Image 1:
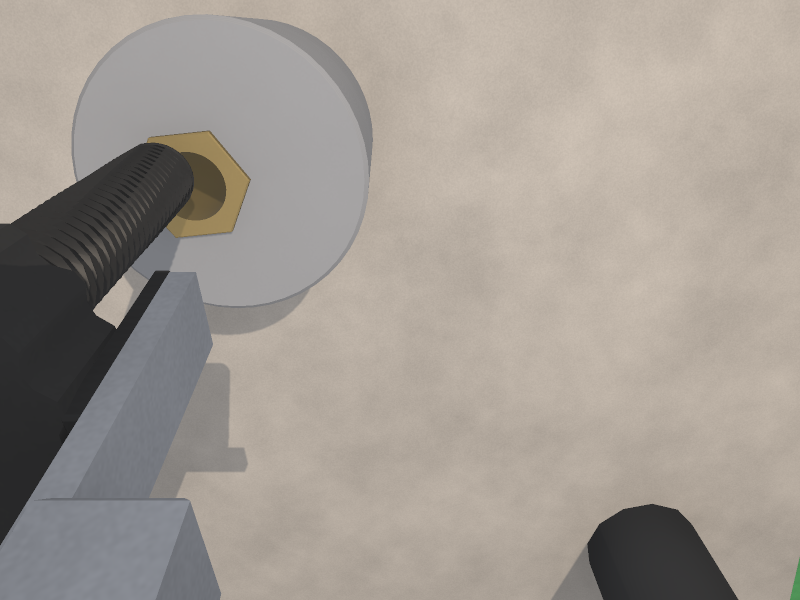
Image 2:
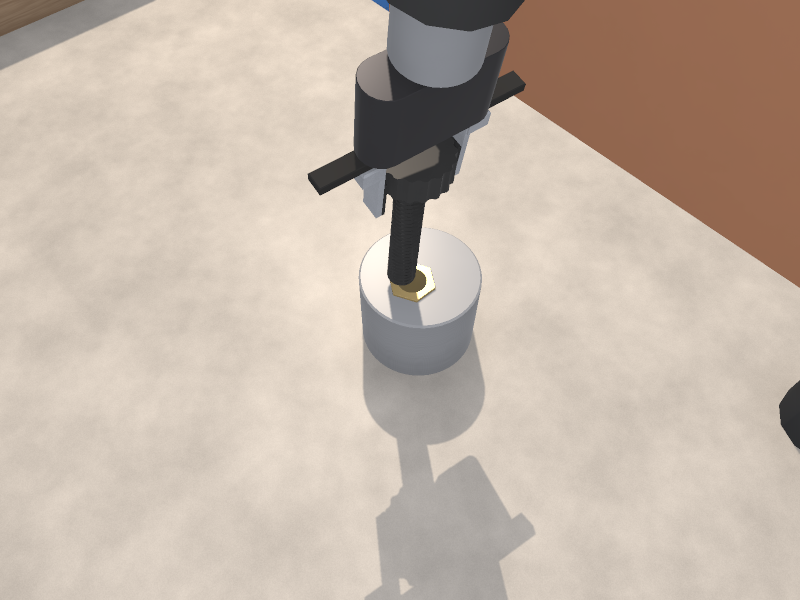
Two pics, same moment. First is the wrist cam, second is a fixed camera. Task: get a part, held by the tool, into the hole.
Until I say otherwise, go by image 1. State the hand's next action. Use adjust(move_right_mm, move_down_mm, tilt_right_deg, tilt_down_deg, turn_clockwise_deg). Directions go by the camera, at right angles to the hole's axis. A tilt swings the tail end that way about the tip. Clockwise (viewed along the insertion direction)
adjust(6.2, 4.6, -3, -1, 0)
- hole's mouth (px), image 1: [191, 187]
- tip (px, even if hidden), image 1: [159, 177]
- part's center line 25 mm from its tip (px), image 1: [129, 202]
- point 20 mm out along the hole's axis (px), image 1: [168, 205]
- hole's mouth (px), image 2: [412, 280]
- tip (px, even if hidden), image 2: [401, 274]
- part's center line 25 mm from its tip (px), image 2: [403, 252]
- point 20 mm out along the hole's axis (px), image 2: [412, 263]
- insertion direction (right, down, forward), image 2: [-0.01, 0.54, 0.84]
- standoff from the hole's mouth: 6.5 mm
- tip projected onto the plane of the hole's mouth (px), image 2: [401, 280]
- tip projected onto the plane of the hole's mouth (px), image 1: [167, 171]
